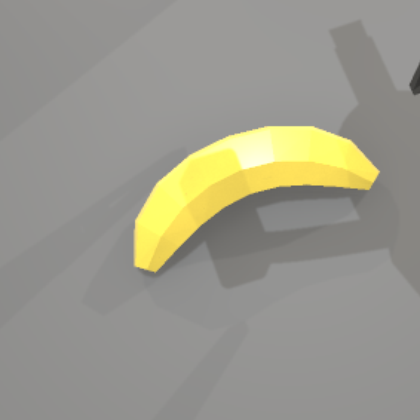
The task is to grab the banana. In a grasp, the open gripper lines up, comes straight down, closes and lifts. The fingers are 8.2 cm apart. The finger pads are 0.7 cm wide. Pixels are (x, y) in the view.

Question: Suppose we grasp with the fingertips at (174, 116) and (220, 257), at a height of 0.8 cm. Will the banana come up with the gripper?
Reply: Yes
